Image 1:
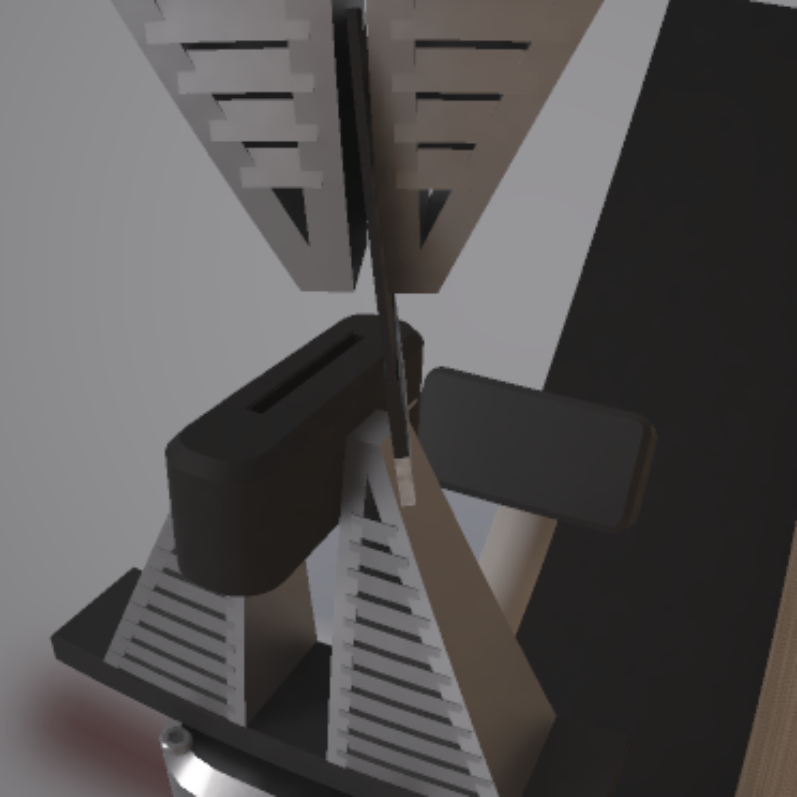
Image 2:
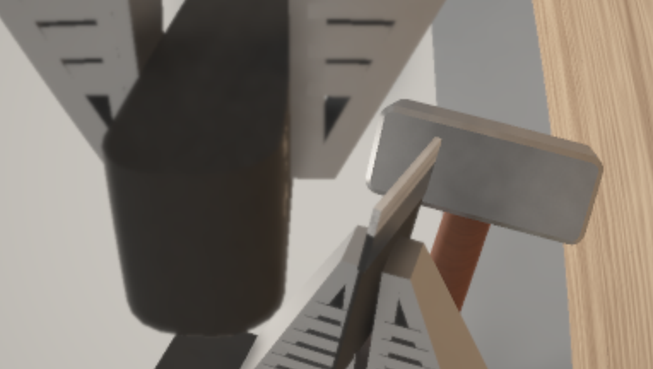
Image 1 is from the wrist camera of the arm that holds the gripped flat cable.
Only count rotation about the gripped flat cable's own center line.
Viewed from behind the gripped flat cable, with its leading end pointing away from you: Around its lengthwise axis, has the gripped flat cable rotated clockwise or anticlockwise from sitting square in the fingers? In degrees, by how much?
7° anticlockwise
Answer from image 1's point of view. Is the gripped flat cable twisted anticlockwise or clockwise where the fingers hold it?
Anticlockwise
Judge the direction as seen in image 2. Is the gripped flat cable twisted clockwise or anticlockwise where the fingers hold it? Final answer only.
Clockwise
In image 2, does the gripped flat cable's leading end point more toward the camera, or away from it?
Toward
